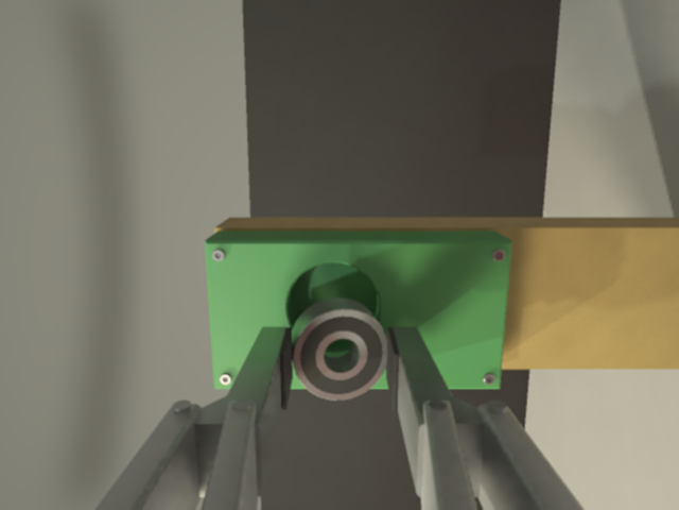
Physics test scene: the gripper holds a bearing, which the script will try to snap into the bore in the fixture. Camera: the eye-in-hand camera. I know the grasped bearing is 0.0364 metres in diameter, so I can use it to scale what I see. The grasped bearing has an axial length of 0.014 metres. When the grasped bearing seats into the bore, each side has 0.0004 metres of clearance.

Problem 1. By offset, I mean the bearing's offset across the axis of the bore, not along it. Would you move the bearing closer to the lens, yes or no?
Yes
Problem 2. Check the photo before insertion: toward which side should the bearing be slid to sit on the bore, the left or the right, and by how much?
The left, 1.3 mm
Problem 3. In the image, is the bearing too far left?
No
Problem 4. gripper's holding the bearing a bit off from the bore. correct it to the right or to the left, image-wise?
to the left
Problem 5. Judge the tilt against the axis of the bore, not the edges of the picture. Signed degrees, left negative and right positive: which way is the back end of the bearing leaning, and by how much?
+10°
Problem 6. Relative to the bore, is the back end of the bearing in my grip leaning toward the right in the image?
Yes
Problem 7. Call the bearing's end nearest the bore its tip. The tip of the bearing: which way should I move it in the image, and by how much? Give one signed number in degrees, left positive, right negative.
-10°
